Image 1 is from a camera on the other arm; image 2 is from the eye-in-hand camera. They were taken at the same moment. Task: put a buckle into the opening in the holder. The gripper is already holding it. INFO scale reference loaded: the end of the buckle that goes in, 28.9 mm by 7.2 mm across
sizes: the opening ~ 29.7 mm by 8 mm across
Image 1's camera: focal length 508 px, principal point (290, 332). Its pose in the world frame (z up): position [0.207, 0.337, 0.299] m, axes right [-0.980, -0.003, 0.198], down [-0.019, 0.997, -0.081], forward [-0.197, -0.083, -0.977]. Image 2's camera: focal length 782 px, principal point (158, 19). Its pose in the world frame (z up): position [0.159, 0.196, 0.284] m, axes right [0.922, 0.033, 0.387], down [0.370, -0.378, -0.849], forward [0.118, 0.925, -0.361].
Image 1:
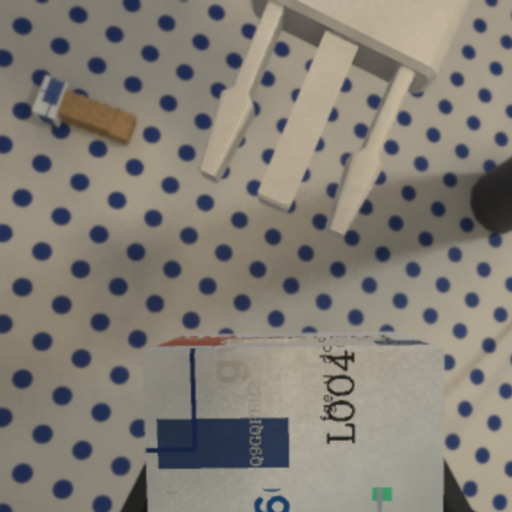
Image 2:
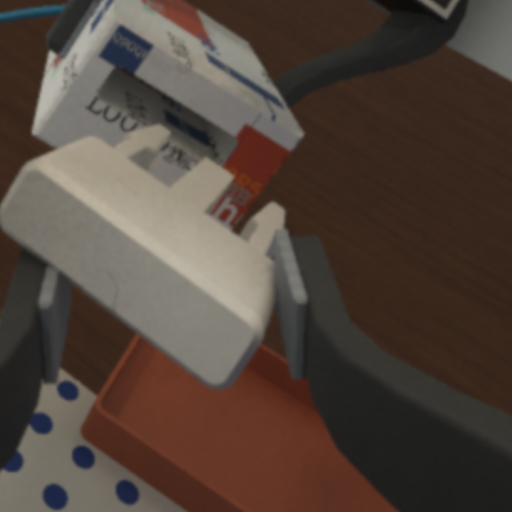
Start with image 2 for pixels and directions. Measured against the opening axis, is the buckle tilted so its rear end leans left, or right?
left
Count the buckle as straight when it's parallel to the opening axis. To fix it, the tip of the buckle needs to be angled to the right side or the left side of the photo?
It needs to be angled to the left side.
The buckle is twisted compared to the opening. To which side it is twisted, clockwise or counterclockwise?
Counterclockwise
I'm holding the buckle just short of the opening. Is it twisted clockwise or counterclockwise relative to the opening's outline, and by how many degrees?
Counterclockwise, 4 degrees.
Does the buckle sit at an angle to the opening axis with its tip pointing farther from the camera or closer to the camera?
farther
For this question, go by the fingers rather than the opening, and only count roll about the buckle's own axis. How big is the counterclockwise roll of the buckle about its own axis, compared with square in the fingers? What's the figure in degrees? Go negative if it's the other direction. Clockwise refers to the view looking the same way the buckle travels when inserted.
-33
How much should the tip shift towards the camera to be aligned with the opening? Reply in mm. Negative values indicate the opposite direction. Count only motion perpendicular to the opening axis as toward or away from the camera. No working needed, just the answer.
3.5
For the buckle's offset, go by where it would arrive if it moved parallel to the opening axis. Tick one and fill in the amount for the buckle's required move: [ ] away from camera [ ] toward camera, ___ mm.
Toward camera, 3.5 mm
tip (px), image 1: (272, 205)
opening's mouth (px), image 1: (306, 340)
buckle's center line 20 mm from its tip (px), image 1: (319, 93)
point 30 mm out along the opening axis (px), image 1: (304, 164)
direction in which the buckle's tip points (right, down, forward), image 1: [-0.40, 0.91, 0.08]
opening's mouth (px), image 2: (168, 118)
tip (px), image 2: (209, 183)
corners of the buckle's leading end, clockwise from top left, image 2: (158, 122), (286, 210), (263, 245), (137, 157)
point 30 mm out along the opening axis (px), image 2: (183, 190)
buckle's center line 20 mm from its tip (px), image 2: (181, 212)
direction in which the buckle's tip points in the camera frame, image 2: [0.27, -0.01, 0.96]
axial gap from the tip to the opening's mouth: 23.1 mm
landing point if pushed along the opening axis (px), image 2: (194, 129)
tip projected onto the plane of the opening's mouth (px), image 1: (274, 340)
